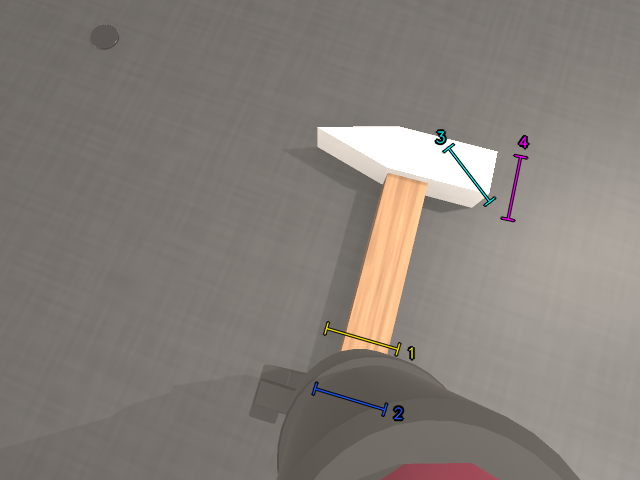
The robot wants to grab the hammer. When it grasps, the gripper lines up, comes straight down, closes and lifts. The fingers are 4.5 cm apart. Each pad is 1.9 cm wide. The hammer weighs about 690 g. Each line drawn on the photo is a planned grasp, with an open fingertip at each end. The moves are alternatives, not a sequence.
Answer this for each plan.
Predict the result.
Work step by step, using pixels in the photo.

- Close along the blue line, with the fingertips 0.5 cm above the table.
Open fingertips: [314, 388] and [384, 409]
Way in: clear.
The fingers overlap it by 1.7 cm from their tips.
Width at the pads: 2.6 cm
Once gripped, the pads press on it head-on.
Weight: about 690 g
Center of mass: [413, 173], 15.2 cm horizontally from the middle of where it's gripped
That's more twist than the pads can resist.
Answer: It swings in the fingers, since they grip too far from its center of mass.

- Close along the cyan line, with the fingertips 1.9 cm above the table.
Open fingertips: [448, 148] and [489, 201]
Way in: a finger hits the hammer at [453, 140].
Answer: A finger hits the hammer on the way in.
